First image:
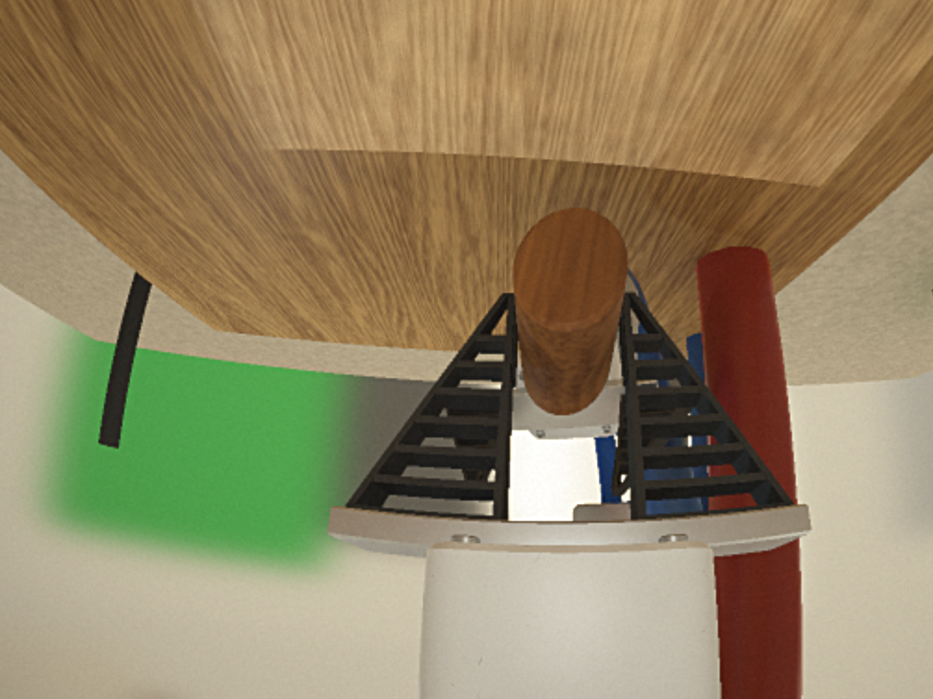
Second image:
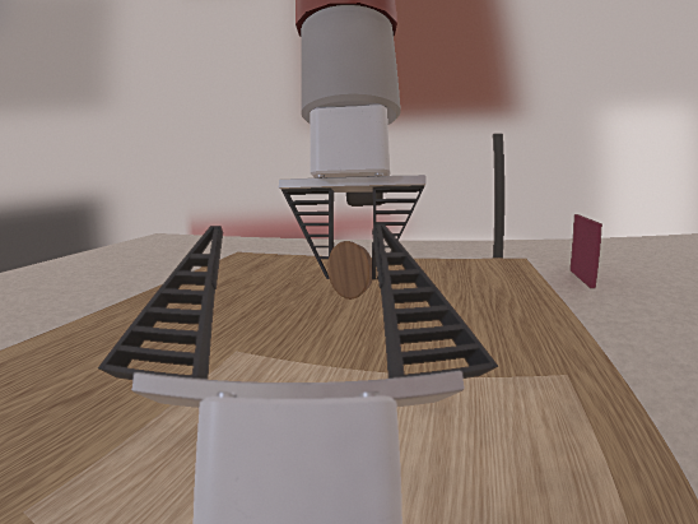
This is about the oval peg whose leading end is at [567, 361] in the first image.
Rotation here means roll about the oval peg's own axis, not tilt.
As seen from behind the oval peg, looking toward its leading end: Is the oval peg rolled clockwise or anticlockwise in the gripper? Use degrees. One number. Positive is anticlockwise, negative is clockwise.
-9
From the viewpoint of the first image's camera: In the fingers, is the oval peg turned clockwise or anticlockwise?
clockwise
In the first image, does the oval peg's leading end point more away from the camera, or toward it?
away
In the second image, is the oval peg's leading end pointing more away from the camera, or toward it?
toward
